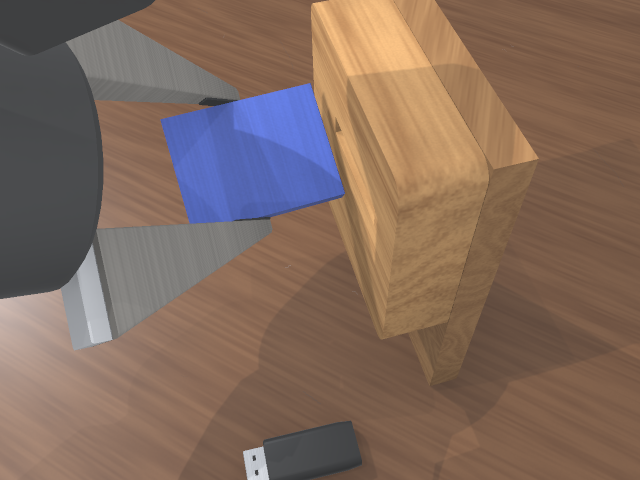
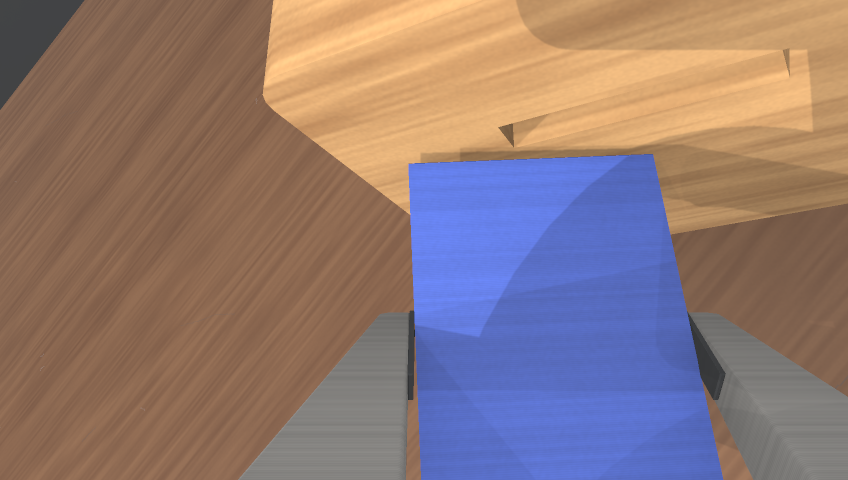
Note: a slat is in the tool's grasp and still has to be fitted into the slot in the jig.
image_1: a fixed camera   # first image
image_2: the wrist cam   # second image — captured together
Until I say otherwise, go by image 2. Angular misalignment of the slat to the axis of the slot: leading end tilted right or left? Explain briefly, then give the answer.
Leading end at x=528, y=167
50 mm back along its center line: x=565, y=463
If it were straight, that would be at x=548, y=464
The difference has a component of 16.9 px right
At about 6.88 px/mm, that's 16.9 / 6.88 = 2.5 mm
Its rear end leans asin(2.5 / 50) = 3° that way, so its leading end points left
Answer: Left
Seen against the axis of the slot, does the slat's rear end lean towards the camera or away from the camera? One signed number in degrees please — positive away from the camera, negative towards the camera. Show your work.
If it were straight, the slat would be seen about 61° from end-on
It's seen about 61° from end-on
Its rear end leans 61 - 61 = 0°
Answer: 0
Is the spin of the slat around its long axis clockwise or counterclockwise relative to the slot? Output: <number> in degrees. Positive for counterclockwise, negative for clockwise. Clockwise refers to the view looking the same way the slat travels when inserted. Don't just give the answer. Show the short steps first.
Across its leading end, its midline runs from x=408, y=171 to x=647, y=162
Matched to the slot, that would run from x=422, y=197 to x=651, y=132
So it's rolled about 28° clockwise
Answer: -28
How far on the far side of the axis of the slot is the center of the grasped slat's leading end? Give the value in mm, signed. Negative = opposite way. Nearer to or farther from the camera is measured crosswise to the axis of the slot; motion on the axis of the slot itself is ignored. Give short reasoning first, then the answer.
Image 2: leading end at x=528, y=167, slot at x=635, y=104
Image 1: leading end at x=326, y=140, slot at x=353, y=168
Let g be the gap along the axis, d the offset away from image 2's camera, and s the offset to the right in image 2
s ≈ -18.4 mm
In image 2 it looks 7.2 mm out along the axis: 0.84 g + 0.53 d + 0.05 s = 7.2
In image 1 it looks -12.0 mm across the axis (down is positive): 0.47 d + 0.88 s = -12.0
Solving: g = 4.0 mm, d = 8.9 mm
Answer: 8.9
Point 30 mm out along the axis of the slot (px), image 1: x=267, y=187
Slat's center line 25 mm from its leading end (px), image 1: x=260, y=157
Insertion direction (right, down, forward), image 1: [0.96, -0.23, 0.14]
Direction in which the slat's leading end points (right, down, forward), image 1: [0.95, -0.27, 0.16]
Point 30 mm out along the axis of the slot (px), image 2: x=661, y=281
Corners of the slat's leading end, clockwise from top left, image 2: x=408, y=162, x=652, y=153, x=641, y=171, x=409, y=180
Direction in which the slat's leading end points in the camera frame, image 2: [-0.04, -0.91, 0.40]
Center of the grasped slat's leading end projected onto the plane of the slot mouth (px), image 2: x=526, y=147
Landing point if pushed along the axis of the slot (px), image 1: x=337, y=138
